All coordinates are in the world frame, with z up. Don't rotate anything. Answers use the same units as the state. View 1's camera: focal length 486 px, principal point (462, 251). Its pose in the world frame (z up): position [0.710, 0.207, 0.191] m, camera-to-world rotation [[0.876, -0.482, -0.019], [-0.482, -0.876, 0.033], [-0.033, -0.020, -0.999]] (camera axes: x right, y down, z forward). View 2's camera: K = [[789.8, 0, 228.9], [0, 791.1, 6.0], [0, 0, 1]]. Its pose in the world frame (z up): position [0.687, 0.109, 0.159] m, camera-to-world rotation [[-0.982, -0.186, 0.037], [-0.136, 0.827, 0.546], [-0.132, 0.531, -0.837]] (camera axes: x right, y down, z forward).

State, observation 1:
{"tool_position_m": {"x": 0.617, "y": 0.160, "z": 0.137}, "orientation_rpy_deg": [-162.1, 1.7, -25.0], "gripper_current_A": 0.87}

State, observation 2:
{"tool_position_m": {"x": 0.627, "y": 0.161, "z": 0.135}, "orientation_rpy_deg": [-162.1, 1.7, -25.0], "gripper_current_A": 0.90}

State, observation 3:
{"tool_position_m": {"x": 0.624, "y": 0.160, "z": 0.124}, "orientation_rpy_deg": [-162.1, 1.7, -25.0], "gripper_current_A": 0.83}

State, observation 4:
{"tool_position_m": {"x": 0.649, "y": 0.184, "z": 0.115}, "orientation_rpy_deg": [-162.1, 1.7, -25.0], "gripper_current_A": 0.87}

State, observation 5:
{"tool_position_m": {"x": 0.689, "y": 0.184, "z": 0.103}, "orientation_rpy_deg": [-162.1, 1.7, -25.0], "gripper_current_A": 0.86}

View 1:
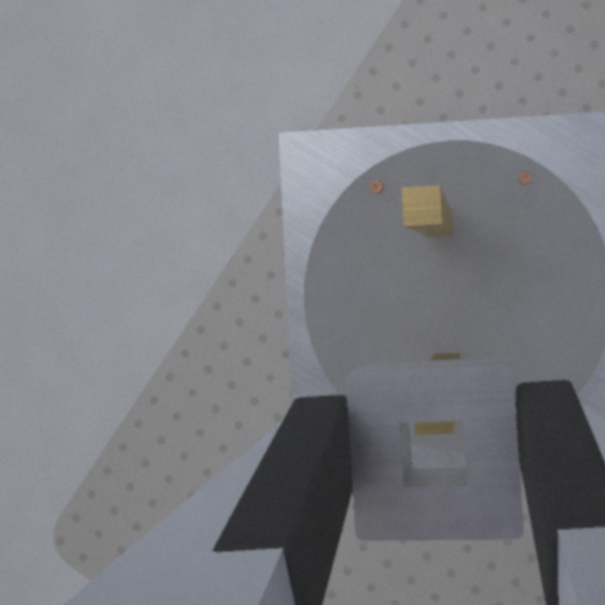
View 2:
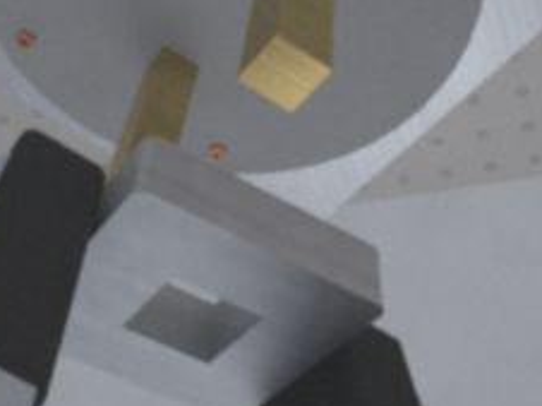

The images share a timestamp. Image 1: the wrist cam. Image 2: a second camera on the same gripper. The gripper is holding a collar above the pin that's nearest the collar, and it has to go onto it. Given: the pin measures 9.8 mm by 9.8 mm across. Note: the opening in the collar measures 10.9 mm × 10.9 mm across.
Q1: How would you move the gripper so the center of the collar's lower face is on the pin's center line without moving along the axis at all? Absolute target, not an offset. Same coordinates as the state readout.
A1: {"x": 0.682, "y": 0.181, "z": 0.103}
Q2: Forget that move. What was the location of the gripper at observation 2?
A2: {"x": 0.627, "y": 0.161, "z": 0.135}
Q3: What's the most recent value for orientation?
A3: [-162.1, 1.7, -25.0]
